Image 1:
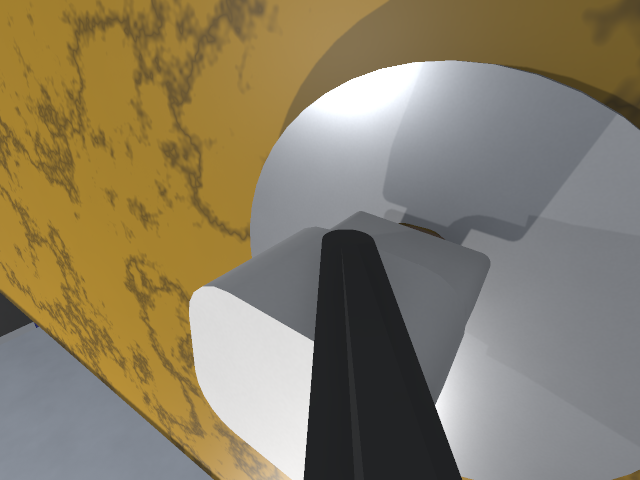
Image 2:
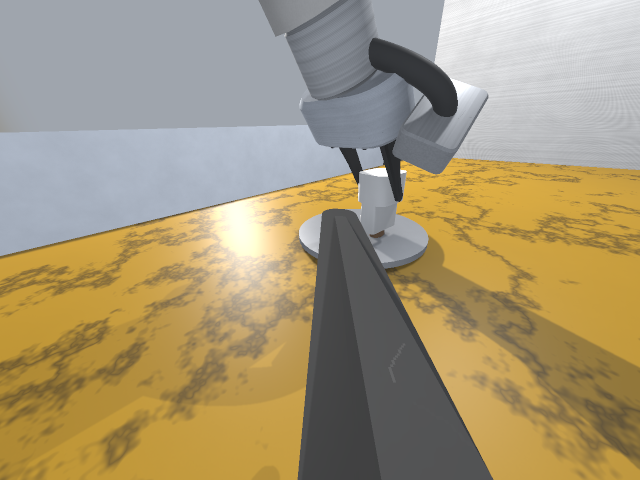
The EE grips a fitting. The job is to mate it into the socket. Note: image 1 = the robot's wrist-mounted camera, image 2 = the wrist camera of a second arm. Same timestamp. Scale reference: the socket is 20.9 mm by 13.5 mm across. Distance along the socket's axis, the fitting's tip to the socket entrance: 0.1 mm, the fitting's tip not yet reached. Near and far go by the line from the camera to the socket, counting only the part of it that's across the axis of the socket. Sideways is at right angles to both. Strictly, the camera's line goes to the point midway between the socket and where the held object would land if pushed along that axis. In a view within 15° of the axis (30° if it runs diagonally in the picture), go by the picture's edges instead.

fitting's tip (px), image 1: (422, 247)
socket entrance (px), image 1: (414, 244)
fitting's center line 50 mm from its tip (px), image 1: (345, 330)
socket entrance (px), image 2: (377, 234)
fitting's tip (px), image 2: (376, 234)
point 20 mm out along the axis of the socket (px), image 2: (379, 218)
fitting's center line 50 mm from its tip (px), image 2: (380, 194)
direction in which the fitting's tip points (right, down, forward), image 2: [0.03, 0.89, 0.46]
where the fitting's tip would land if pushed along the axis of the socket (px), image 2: (376, 234)
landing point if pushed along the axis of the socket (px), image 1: (422, 246)
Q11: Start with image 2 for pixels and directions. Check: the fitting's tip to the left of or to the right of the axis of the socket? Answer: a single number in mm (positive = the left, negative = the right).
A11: +1.3
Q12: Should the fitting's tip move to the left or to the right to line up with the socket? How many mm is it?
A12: right, 1.3 mm
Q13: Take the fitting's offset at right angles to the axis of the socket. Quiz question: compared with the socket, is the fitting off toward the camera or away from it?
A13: Toward it
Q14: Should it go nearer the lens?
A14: No
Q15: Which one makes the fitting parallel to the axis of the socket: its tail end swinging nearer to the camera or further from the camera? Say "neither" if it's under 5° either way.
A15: neither
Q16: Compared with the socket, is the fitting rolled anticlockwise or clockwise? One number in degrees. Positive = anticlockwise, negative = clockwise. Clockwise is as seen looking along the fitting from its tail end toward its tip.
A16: -5
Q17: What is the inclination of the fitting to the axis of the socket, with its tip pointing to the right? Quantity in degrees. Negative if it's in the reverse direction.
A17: 0
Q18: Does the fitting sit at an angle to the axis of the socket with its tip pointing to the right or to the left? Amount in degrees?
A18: 0°
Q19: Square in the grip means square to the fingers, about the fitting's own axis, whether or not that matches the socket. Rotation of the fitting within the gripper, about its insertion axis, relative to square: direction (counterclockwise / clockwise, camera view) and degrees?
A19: clockwise, 5°
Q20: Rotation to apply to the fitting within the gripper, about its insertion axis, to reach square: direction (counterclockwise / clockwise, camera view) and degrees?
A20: counterclockwise, 5°
